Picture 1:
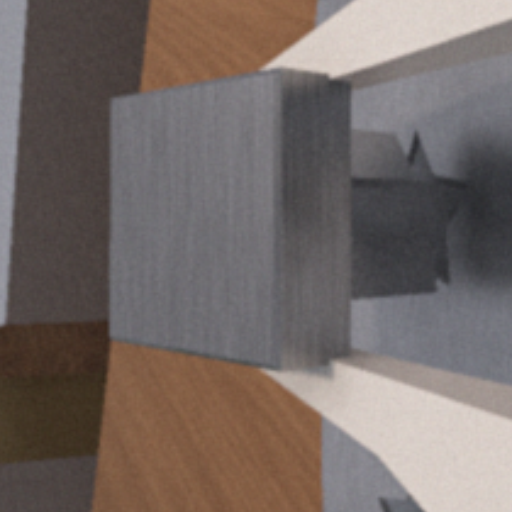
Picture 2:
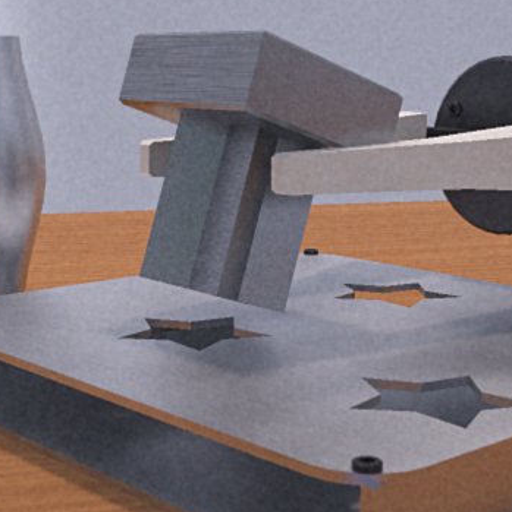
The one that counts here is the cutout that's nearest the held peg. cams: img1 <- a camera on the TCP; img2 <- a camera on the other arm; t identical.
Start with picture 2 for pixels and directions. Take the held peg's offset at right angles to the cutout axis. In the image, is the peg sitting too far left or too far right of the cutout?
Right

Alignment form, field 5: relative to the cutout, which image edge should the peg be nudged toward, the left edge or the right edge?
Left edge

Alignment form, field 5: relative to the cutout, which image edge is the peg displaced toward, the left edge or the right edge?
Right edge

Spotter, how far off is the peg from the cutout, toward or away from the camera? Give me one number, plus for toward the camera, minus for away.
-2 mm

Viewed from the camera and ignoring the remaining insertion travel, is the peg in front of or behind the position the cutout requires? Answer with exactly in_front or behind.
behind

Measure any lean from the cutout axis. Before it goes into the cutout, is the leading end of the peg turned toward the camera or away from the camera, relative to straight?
toward

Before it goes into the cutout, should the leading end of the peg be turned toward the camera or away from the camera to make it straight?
away

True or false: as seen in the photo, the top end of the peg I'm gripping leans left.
False
